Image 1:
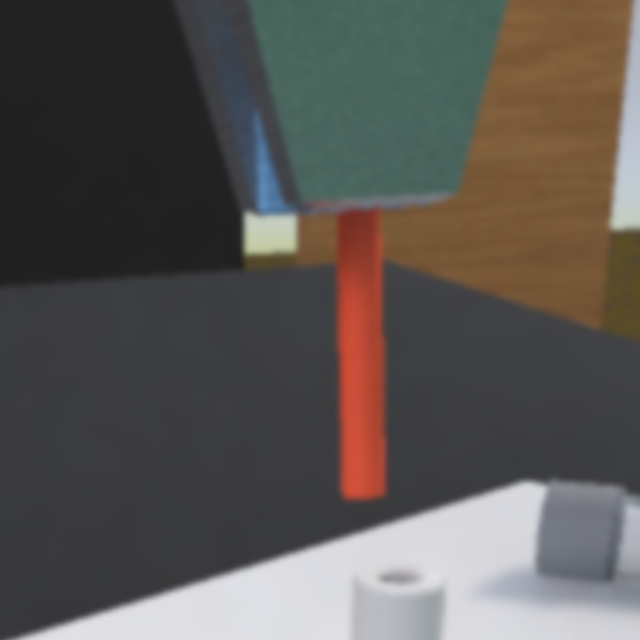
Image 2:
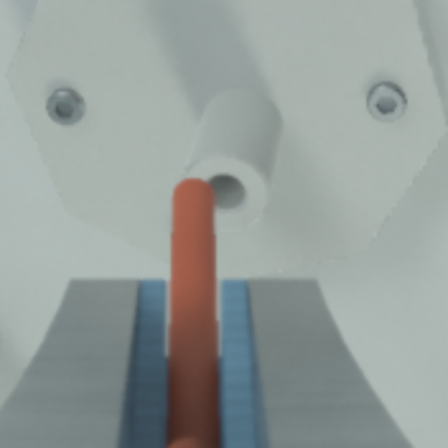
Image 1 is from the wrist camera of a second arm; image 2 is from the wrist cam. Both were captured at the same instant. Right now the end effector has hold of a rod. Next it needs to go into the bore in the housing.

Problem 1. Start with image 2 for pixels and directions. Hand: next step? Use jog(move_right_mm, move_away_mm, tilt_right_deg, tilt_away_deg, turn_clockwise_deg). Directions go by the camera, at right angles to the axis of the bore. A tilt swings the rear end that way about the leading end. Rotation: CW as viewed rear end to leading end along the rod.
jog(3.1, 4.7, -9, 3, 0)
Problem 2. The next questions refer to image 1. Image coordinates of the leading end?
(363,495)
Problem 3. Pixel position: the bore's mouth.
(400,576)
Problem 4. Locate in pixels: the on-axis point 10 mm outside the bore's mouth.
(405,482)
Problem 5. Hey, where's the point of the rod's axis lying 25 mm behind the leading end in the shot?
(358,231)
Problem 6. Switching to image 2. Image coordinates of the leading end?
(193,195)
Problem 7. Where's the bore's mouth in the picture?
(224,193)
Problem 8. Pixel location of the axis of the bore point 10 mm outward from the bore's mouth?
(211,243)
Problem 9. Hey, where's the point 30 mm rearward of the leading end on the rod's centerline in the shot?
(193,388)
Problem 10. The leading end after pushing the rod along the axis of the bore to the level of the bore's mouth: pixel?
(207,150)
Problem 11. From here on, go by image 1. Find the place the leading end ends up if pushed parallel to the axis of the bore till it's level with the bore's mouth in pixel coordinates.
(359,586)
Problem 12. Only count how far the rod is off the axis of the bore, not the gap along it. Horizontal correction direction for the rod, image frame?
right
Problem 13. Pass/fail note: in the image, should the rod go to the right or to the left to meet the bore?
To the right
